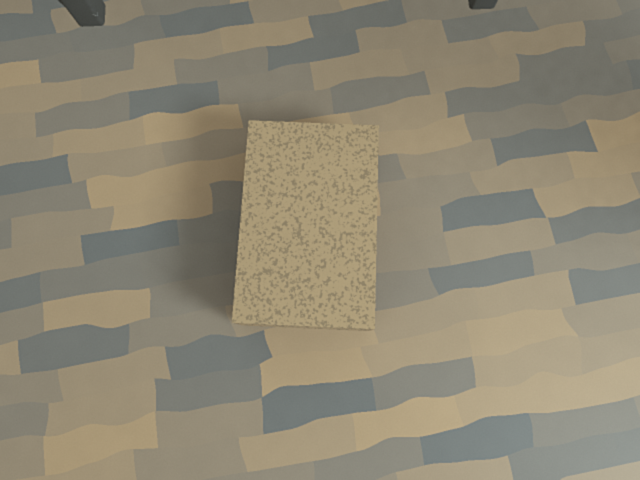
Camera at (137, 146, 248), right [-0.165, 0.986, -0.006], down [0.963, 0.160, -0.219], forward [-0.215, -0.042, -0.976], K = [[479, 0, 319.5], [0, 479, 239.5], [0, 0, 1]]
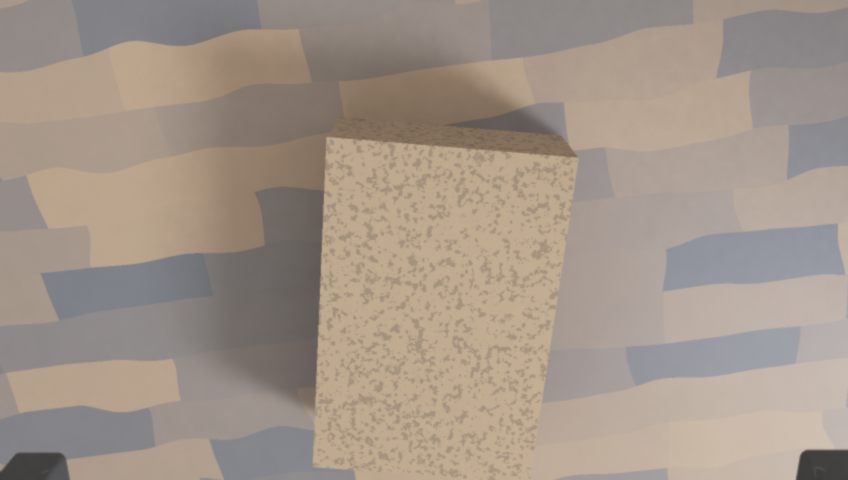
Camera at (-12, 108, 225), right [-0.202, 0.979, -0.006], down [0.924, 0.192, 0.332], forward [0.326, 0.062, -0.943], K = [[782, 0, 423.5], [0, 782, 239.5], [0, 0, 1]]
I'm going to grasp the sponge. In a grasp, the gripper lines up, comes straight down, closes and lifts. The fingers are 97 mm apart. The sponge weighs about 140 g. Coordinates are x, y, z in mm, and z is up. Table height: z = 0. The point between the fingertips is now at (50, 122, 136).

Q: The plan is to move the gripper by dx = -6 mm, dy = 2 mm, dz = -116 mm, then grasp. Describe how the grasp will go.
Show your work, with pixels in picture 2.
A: Open fingertips: (262, 192) and (619, 190)
Their height above the table: 20 mm
Way in: clear.
The fingers overlap it by 8 mm from their tips.
Width at the pads: 64 mm
Once gripped, the pads press on it head-on.
Weight: about 140 g
Center of mass: (435, 303), 36 mm horizontally from the middle of where it's gripped
The pads can hold that.
Answer: It's held firmly, and lifts cleanly.

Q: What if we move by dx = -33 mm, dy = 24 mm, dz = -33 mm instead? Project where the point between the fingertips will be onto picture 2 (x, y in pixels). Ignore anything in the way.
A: (616, 203)
